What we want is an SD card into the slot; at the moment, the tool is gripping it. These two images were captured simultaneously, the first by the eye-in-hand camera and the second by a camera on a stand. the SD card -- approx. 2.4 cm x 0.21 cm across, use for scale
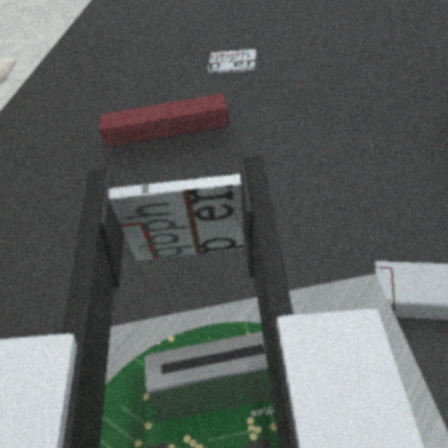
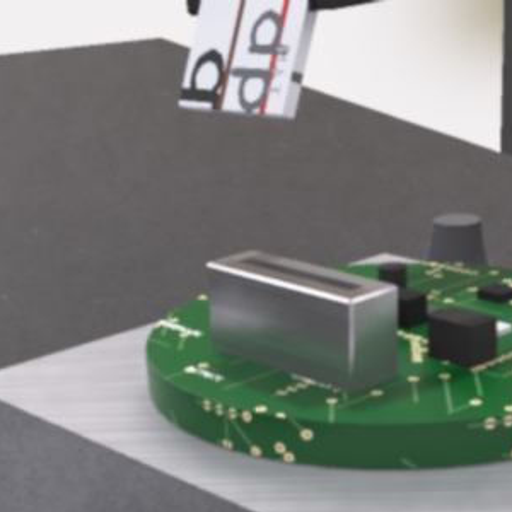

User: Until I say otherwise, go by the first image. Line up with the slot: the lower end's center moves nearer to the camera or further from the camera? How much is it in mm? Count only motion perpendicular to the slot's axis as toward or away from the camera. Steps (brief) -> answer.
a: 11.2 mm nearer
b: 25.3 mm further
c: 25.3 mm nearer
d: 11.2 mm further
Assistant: The first image: lower end at [189, 250], slot at [212, 359]
The second image: lower end at [233, 112], slot at [298, 273]
Let g be the gap along the axis, d the offset away from the first image's camera, and s the offset to the right in the first image
s ≈ 0.5 mm
In the first image it looks 23.6 mm out along the axis: 0.56 g + 0.83 d = 23.6
In the second image it looks 22.4 mm out along the axis: 0.96 g - 0.2 d + 0.19 s = 22.4
Solving: g = 25.6 mm, d = 11.2 mm
Answer: a
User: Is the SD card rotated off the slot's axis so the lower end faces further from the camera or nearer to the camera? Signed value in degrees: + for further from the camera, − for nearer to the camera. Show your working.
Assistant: Lower end at [189, 250]
30 mm back along its center line: [175, 191]
If it were straight, that would be at [165, 146]
The difference has a component of 36.8 px nearer to the camera
At about 3.32 px/mm, that's 36.8 / 3.32 = 11.1 mm
Its rear end leans asin(11.1 / 30) = 22° that way, so its lower end points further from the camera
Answer: 22
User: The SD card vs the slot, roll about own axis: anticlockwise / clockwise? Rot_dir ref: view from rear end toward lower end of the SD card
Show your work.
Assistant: Across its lower end, its midline runs from [136, 256] to [242, 244]
Matched to the slot, that would run from [137, 260] to [242, 240]
So it's rolled about 5° clockwise
Answer: Clockwise
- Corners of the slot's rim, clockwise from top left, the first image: [160, 364], [262, 343], [265, 353], [161, 374]
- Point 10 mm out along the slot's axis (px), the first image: [206, 333]
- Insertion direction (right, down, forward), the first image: [0.14, 0.78, 0.61]
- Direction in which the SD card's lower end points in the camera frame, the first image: [0.06, 0.51, 0.86]
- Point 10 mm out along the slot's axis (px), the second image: [296, 207]
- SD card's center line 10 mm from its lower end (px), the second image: [249, 39]
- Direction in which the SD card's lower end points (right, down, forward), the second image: [-0.22, 0.96, 0.17]
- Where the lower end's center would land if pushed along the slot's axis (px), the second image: [242, 290]
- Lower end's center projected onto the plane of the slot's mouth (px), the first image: [205, 319]
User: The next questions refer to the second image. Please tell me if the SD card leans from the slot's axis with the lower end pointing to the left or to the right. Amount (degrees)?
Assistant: Left, 15°
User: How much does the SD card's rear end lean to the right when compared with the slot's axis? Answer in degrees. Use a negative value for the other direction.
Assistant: 15
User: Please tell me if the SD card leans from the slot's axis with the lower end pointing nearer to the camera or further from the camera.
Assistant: Nearer
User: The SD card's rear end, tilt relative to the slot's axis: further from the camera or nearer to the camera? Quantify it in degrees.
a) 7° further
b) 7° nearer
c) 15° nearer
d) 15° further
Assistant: d
